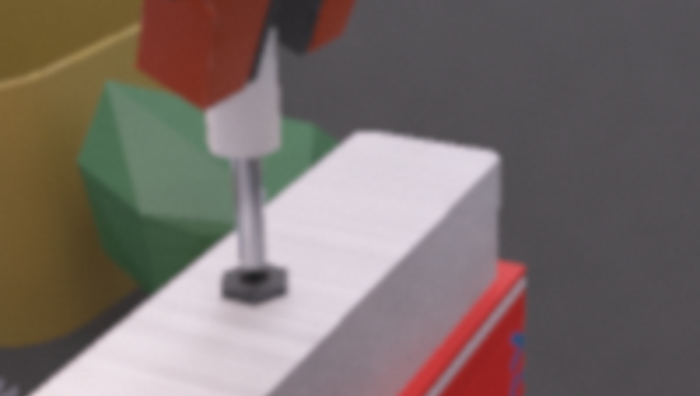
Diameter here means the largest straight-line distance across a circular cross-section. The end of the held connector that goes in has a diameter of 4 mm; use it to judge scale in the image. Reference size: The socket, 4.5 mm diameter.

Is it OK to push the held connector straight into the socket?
Yes. It's lined up and straight, so push it straight in.
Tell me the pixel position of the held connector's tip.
(253, 265)
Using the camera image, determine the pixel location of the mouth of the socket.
(254, 277)
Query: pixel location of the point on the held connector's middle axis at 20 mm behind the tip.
(244, 130)
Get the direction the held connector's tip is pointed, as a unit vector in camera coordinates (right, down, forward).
[0.04, 0.91, 0.42]
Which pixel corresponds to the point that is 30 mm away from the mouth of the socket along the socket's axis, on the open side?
(238, 73)
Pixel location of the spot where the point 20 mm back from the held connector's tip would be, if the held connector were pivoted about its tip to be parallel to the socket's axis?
(243, 131)
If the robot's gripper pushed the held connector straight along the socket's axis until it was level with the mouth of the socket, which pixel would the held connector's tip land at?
(254, 277)
